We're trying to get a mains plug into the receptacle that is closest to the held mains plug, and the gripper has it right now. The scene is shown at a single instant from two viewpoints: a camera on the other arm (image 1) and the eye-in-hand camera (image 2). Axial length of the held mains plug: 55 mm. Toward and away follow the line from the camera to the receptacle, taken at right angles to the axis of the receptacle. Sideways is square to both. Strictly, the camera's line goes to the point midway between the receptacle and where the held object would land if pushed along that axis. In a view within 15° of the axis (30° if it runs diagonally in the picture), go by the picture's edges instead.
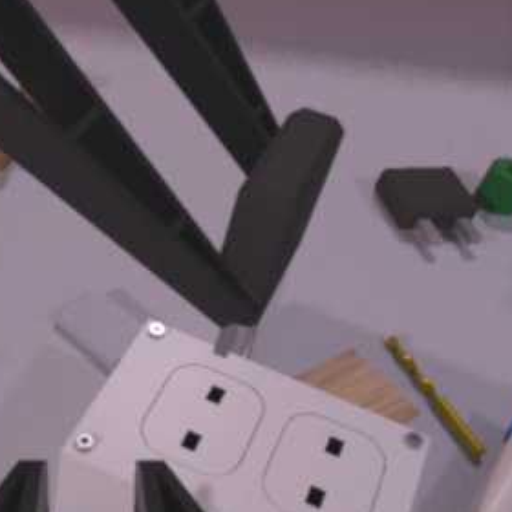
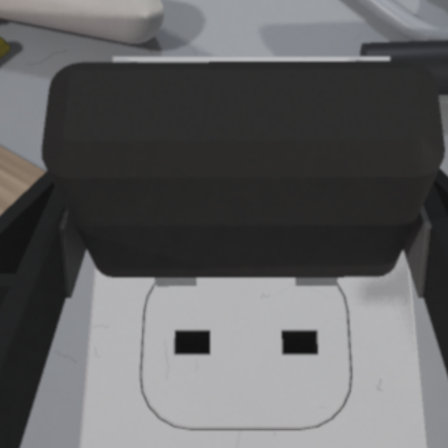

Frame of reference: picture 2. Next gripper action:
It's lined up and straight, so slide it straight in.
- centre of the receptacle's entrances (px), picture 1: [203, 417]
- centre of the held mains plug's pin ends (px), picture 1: [236, 325]
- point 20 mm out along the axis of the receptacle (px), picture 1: [217, 378]
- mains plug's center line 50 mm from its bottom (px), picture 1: [291, 168]
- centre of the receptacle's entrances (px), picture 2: [246, 342]
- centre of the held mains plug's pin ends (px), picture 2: [246, 274]
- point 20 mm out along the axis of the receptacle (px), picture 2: [246, 315]
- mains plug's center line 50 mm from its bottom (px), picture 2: [243, 126]
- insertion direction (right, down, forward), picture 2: [0.00, 0.46, 0.89]
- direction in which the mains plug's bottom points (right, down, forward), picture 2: [0.01, 0.46, 0.89]
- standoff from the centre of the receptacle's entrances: 43.1 mm
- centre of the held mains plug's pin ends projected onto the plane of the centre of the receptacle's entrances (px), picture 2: [245, 342]
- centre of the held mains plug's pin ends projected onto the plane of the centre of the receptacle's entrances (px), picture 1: [203, 417]
